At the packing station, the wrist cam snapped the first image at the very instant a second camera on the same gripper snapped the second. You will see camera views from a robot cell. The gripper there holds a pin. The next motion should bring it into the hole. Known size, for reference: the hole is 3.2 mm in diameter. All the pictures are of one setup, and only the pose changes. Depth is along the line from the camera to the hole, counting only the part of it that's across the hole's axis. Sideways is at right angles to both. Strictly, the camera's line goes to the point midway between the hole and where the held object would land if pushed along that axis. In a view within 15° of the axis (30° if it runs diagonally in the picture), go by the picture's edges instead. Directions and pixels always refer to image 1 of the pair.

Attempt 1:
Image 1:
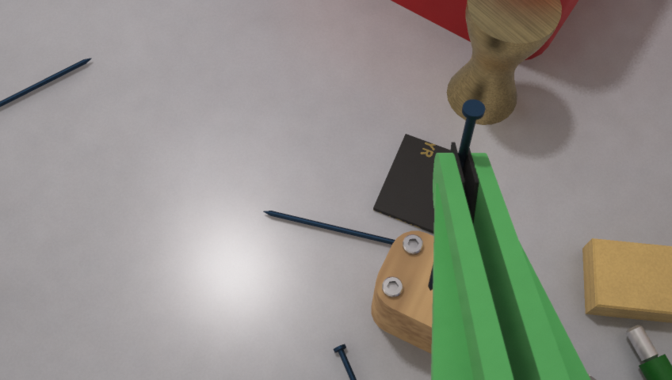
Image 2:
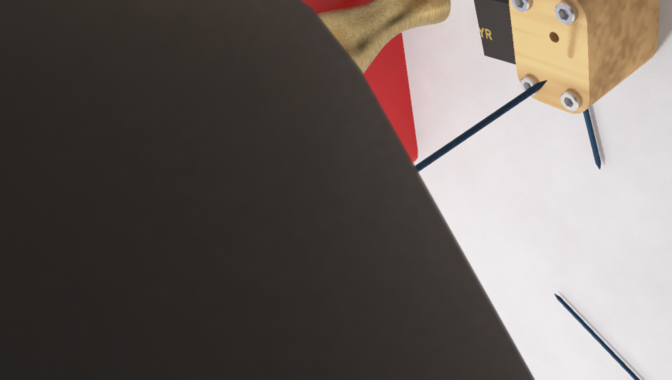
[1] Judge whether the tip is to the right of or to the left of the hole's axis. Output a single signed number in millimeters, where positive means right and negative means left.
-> -7.8
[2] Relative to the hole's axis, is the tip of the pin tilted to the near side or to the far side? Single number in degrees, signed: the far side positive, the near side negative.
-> -8
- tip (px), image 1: (430,290)
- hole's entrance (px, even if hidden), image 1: (457,299)

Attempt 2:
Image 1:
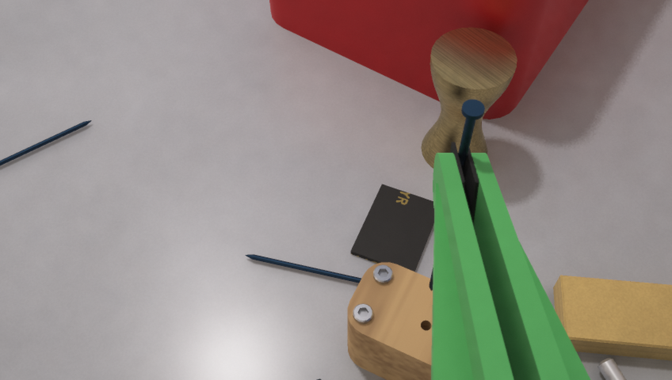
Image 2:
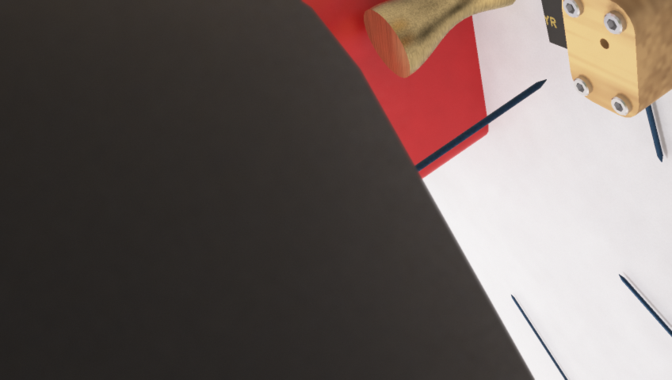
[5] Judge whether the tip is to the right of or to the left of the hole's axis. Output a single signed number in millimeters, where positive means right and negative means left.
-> -0.8
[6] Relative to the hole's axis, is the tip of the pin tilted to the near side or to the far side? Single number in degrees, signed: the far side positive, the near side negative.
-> 0
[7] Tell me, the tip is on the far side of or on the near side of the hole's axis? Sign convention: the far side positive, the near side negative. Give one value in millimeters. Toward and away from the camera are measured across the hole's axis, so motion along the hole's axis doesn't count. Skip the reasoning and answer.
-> 2.7
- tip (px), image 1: (431,290)
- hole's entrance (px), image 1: (426,325)

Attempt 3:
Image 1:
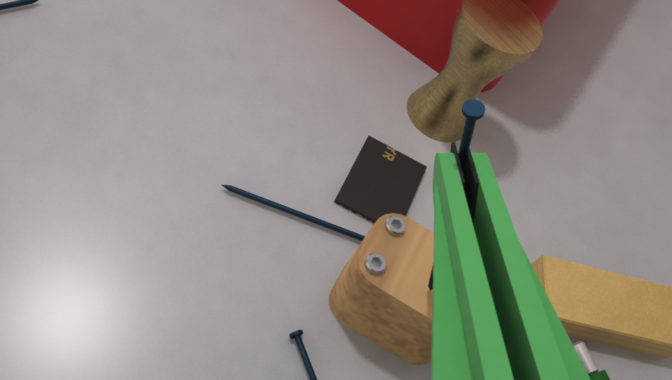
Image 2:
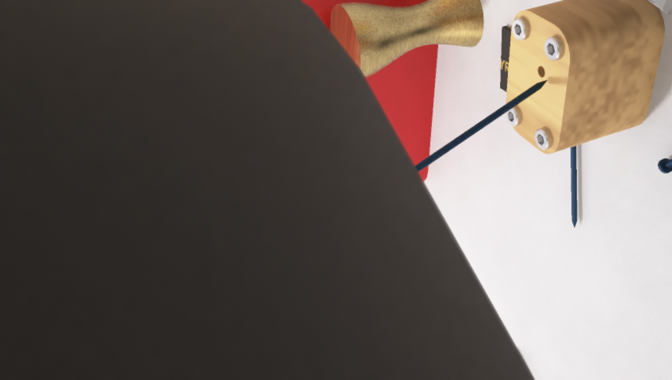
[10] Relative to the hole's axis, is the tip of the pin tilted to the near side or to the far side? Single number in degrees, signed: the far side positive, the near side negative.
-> 11
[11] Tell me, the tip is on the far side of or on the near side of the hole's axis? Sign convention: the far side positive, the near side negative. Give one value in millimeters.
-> -3.1
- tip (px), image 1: (430,290)
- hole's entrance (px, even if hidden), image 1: (437,284)
